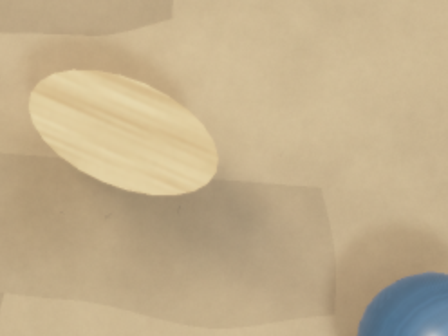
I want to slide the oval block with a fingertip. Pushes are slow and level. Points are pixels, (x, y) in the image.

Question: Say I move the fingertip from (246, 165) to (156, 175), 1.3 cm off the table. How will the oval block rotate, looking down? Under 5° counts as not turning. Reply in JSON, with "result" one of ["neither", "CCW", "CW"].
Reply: {"result": "CW"}

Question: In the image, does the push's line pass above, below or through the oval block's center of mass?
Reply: Below it

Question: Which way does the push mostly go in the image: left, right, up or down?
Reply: left
